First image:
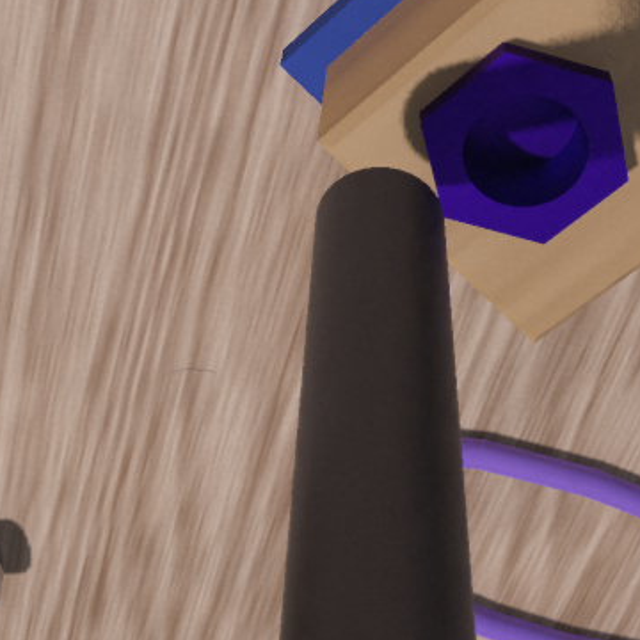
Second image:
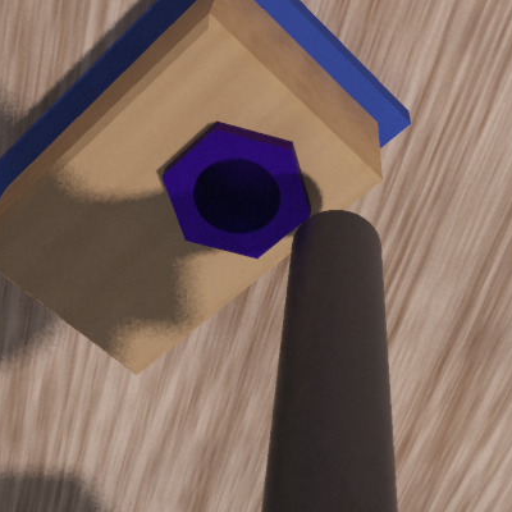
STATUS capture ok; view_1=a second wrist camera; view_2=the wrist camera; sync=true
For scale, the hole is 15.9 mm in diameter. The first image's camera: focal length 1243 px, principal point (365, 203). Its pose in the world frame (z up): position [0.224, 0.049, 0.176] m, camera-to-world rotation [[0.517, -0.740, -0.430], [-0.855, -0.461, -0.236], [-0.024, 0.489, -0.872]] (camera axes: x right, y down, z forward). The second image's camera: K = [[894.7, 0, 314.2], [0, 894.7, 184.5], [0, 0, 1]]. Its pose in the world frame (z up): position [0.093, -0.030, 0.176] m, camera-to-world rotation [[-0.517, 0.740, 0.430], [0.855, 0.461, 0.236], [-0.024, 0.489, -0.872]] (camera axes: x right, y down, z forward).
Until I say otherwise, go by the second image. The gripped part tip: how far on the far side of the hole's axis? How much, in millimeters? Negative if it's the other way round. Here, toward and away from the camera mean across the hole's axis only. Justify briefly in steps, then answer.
The second image: tip at (336, 249), hole at (236, 196)
The first image: tip at (379, 222), hole at (525, 152)
Let g be the gap along the axis, d the offset away from the second image's camera, and s the offset to the right in the second image
s ≈ 18.0 mm
In the second image it looks 5.3 mm out along the axis: 0.51 g + 0.85 d - 0.09 s = 5.3
In the first image it looks 4.6 mm out along the axis: 0.46 g - 0.84 d - 0.29 s = 4.6
Solving: g = 17.3 mm, d = -2.2 mm
Final answer: -2.2
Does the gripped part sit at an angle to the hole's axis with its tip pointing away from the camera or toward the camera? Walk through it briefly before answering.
If it were straight, the gripped part would be seen about 33° from end-on
It's seen about 31° from end-on
Its tail end leans 33 - 31 = 2° toward the camera, so its tip points away from the camera
Final answer: Away
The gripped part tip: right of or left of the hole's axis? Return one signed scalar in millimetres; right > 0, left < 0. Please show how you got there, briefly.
Tip at (336, 249), hole at (236, 196)
Gap along the axis ≈ 17.3 mm
Pushed straight in, it lands at (336, 196)
Its miss has a component of 99.3 px right
Scale that way ≈ 5.52 px/mm
Offset = 99.3 / 5.52 = 18.0 mm
Final answer: 18.0
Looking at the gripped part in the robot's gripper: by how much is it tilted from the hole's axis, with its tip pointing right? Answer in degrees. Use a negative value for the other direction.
1
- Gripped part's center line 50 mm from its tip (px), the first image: (378, 561)
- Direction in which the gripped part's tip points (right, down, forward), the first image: [0.01, -0.53, 0.85]
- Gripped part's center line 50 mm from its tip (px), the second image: (330, 473)
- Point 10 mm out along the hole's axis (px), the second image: (231, 226)
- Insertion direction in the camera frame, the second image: [0.02, -0.49, 0.87]
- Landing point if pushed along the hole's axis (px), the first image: (381, 153)
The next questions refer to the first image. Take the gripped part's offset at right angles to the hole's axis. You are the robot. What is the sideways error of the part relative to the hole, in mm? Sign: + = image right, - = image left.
-18.0 mm
